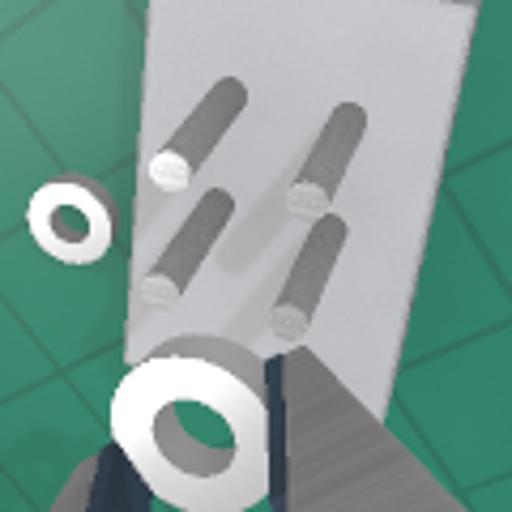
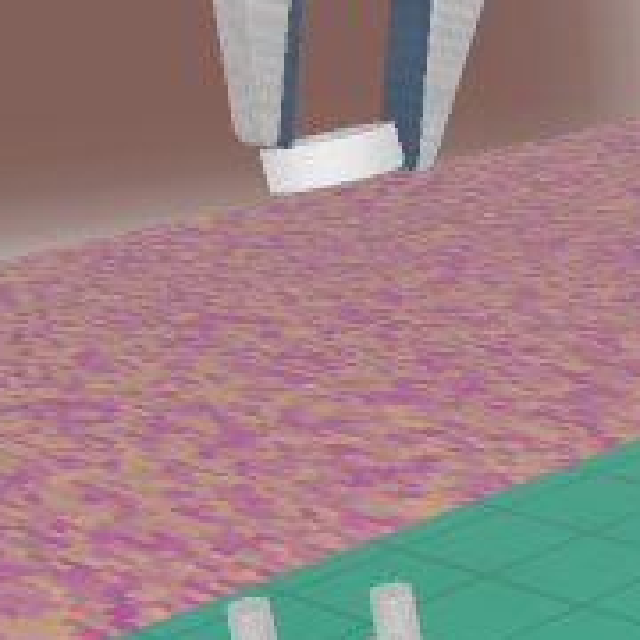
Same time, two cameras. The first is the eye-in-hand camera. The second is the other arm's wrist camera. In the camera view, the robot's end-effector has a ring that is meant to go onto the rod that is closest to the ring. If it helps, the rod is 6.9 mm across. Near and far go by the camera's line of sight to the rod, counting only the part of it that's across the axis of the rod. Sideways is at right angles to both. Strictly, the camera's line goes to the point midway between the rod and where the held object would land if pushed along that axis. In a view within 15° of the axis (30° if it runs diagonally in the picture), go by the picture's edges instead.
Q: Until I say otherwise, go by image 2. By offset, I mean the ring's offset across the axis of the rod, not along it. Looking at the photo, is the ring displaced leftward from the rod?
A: No
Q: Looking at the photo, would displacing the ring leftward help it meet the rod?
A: Yes
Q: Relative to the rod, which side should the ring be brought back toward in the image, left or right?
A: Left
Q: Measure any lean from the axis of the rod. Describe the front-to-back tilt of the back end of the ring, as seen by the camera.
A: Leaning away from the camera
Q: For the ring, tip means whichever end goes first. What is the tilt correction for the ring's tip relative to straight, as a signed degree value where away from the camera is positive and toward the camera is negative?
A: +4°
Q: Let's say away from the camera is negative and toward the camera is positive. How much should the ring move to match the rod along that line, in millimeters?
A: +3.0 mm
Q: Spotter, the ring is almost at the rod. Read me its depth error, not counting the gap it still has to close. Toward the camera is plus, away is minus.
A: -3.0 mm
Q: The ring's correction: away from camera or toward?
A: Toward the camera.
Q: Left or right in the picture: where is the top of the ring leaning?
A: Left
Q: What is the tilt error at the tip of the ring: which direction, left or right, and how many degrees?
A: Right, 5°
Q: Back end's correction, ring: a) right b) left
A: a
